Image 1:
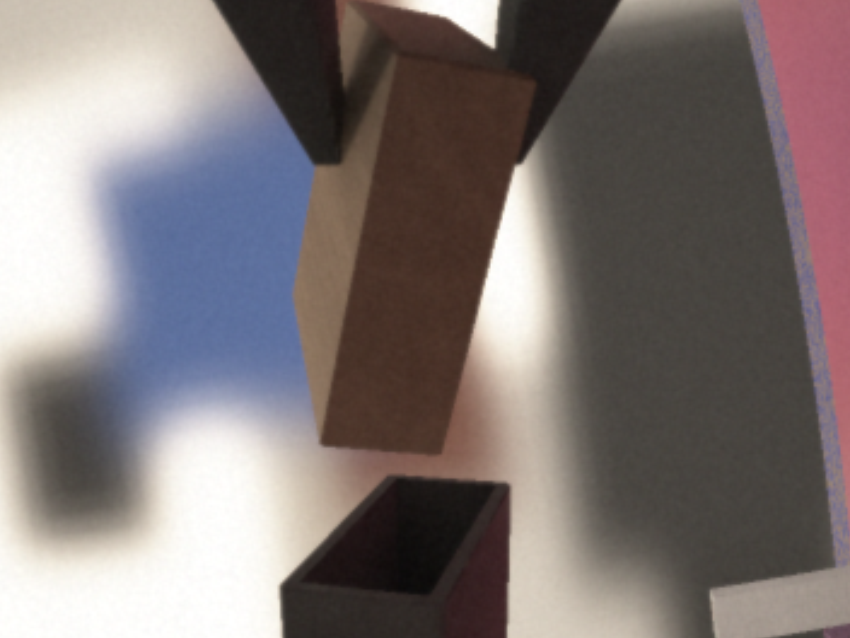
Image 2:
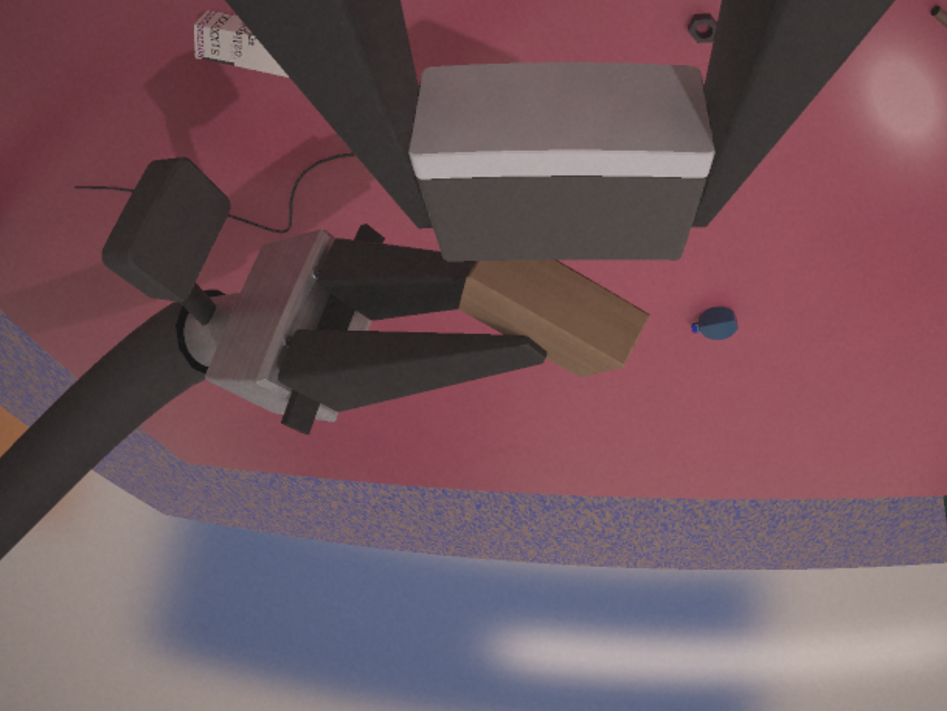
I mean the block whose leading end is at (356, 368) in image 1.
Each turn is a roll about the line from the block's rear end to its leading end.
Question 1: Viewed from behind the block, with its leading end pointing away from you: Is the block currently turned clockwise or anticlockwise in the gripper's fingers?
Anticlockwise
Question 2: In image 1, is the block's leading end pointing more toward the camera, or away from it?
Away
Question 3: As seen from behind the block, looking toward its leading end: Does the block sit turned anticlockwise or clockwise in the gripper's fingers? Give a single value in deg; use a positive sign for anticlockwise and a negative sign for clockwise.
11
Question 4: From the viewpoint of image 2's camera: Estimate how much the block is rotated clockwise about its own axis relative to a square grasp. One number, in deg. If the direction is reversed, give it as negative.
11
